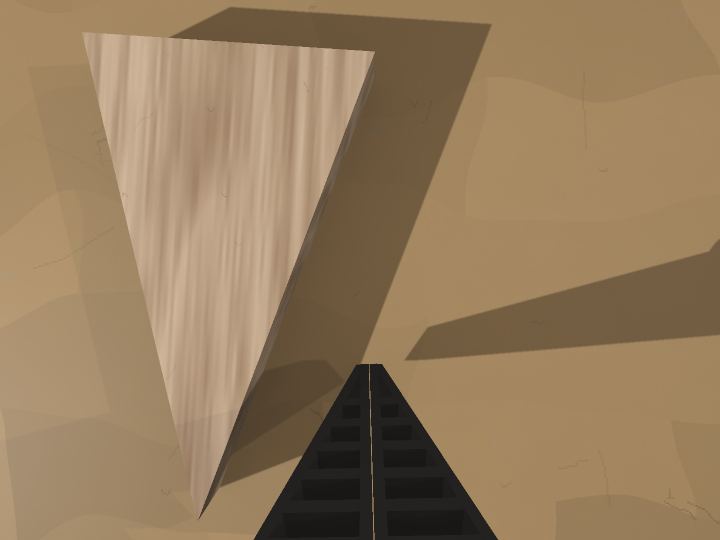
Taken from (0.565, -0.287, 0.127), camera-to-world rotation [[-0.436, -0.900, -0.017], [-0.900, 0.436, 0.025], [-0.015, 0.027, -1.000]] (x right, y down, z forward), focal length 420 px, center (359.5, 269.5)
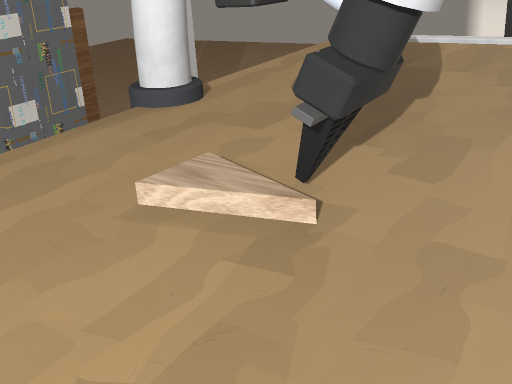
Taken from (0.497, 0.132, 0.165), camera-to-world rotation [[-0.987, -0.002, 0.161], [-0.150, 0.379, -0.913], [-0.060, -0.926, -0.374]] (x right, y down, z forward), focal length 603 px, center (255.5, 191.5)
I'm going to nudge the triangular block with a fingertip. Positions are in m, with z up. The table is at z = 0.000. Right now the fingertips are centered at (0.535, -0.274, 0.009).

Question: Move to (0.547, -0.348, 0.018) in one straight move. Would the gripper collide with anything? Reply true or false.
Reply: false

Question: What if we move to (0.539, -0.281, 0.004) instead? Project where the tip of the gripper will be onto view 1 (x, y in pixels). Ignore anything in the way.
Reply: (383, 347)
